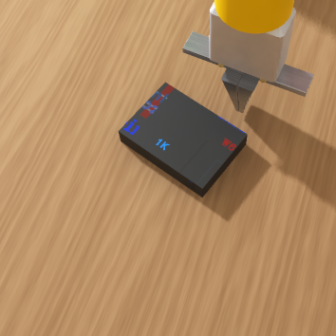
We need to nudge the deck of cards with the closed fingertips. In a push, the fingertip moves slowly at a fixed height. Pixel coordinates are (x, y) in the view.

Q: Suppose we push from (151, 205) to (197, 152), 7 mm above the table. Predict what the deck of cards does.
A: It slides, and turns counterclockwise by about 30° (seen from above).
